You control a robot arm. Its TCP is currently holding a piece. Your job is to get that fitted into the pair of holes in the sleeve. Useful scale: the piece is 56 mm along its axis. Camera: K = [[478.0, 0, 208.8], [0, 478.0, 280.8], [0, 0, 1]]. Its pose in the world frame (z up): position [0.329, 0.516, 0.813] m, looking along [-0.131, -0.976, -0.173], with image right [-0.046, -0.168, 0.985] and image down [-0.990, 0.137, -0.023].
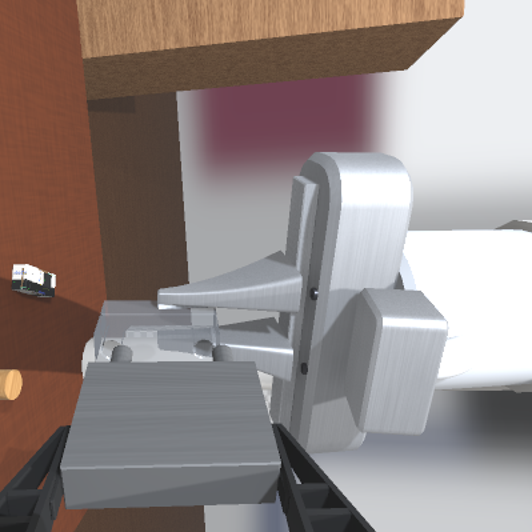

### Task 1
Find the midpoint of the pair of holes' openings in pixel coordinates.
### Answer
[157, 349]
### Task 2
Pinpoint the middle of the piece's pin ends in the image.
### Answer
[172, 352]
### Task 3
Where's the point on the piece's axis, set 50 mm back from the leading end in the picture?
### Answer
[172, 467]
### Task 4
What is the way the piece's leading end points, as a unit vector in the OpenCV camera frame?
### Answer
[-0.07, -0.44, 0.90]
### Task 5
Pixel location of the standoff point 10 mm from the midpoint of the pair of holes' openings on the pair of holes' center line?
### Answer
[156, 364]
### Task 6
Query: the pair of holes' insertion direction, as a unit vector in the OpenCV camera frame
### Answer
[-0.07, -0.39, 0.92]
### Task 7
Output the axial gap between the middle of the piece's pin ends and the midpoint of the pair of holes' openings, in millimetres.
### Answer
11 mm
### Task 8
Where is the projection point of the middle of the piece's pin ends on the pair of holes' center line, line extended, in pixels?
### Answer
[156, 366]
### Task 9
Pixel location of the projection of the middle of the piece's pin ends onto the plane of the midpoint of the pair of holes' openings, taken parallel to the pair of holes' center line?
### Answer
[172, 335]
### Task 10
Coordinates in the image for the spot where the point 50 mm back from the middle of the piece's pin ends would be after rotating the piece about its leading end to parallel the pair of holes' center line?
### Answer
[171, 459]
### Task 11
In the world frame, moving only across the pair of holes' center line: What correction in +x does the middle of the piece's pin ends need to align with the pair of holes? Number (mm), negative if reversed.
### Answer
-5
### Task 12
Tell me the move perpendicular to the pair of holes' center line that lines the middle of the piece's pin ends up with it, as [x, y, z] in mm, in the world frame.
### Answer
[-5.2, -0.1, -6.0]
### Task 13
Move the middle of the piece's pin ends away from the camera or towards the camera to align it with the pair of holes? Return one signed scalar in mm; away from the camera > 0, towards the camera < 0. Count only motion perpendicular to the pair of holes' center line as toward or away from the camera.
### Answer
6
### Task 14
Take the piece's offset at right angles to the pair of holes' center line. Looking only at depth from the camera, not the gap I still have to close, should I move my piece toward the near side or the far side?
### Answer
Toward the far side.
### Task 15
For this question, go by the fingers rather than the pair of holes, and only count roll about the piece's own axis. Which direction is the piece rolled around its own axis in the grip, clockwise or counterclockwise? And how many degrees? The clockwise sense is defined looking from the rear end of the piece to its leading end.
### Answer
0°
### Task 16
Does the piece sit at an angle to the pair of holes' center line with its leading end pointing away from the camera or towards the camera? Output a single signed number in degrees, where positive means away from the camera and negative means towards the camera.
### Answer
-3
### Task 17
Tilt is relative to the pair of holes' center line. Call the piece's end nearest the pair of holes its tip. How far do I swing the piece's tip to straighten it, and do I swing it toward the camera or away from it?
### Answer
3°, away from the camera
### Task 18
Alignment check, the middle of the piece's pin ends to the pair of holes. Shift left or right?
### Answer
left
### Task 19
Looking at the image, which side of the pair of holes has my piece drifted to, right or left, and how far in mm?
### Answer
Right, 5 mm
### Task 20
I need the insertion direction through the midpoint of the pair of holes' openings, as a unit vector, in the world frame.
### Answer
[0.27, -0.94, -0.21]
